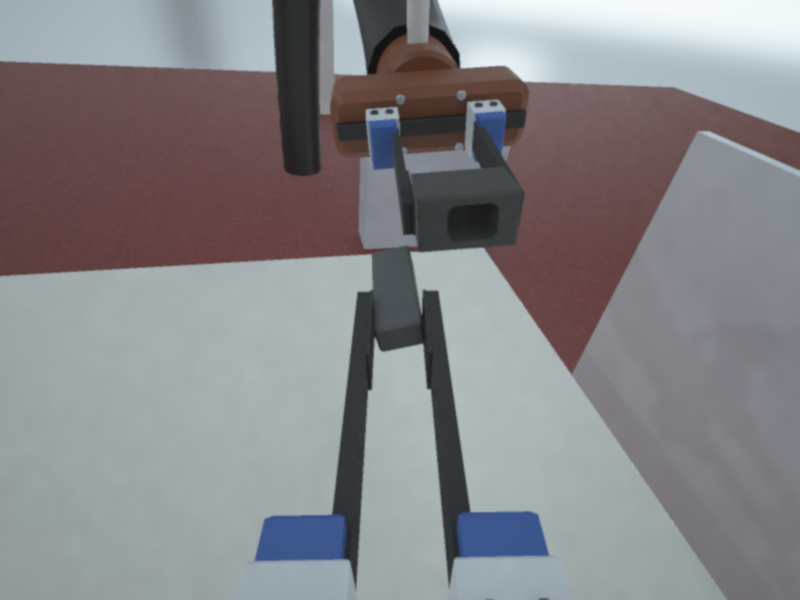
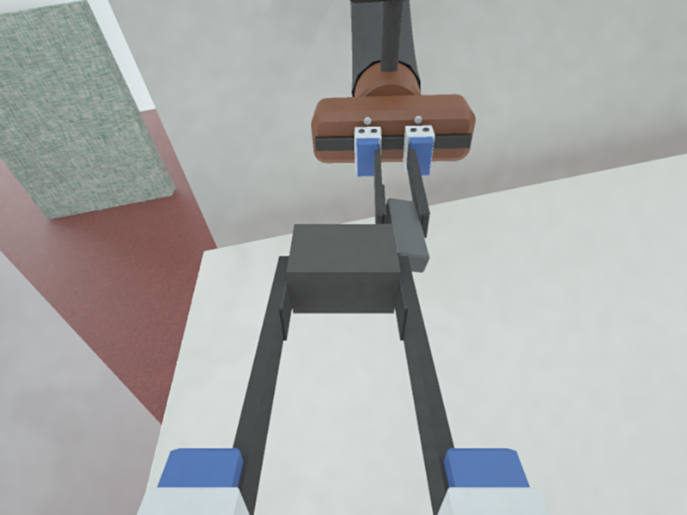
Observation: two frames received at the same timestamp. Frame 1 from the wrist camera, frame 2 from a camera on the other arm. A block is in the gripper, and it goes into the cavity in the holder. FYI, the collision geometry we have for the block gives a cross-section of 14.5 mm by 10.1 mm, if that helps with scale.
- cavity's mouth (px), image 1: [473, 223]
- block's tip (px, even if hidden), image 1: [392, 258]
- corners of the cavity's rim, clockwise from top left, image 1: [447, 206], [500, 202], [497, 238], [447, 242]
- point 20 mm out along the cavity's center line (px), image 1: [485, 248]
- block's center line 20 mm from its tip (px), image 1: [395, 289]
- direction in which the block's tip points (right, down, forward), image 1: [-0.06, -0.61, 0.79]
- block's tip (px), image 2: [411, 264]
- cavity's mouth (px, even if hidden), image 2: [339, 243]
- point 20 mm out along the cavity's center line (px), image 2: [340, 213]
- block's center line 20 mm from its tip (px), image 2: [405, 235]
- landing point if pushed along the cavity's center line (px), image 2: [411, 264]
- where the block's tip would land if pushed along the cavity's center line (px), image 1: [392, 258]
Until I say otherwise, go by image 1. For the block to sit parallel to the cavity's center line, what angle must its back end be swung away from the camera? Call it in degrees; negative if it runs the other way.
-2.4
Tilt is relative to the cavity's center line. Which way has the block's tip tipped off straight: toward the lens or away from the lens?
Toward the lens, by 2.4°.
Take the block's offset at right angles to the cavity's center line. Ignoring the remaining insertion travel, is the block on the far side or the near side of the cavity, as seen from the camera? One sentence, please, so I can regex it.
It is on the far side.
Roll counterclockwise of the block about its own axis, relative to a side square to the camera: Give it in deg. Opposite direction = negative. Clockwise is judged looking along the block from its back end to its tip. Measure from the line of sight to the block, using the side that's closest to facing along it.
8.4
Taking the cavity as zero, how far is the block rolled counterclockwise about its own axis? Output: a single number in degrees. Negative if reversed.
9.4
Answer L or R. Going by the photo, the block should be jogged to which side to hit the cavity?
R
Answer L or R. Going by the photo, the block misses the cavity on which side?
L
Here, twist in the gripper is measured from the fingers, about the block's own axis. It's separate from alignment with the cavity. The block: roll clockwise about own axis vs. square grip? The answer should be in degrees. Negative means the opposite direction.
-11.9
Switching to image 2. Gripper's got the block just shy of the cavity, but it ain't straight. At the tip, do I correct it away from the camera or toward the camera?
Away
